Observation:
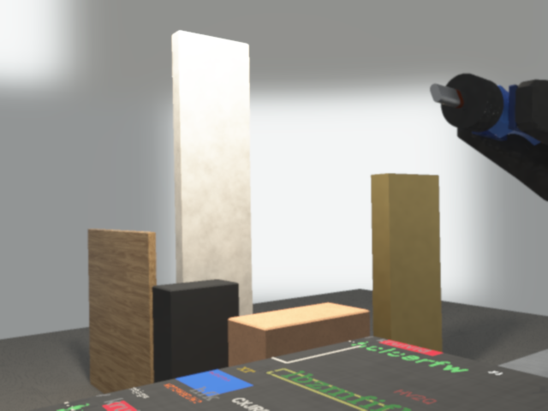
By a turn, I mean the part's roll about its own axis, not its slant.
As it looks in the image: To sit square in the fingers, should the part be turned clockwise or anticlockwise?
Clockwise
